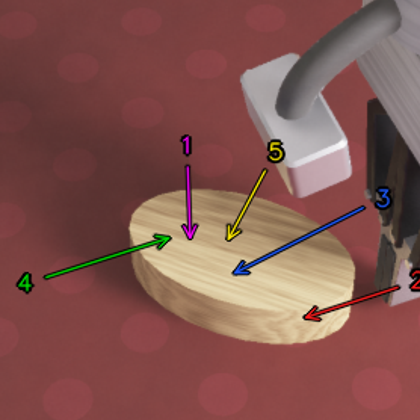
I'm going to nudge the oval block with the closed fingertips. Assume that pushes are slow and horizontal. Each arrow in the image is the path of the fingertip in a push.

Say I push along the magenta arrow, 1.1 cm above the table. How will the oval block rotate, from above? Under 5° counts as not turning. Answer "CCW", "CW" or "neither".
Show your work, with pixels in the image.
The push goes from (187, 166) to (190, 237).
In the image, it goes mostly down.
The center of mass is at (240, 265).
The push's line passes left of the center of mass.
Pushing down, left of the center of mass, turns it counterclockwise.
Answer: CCW
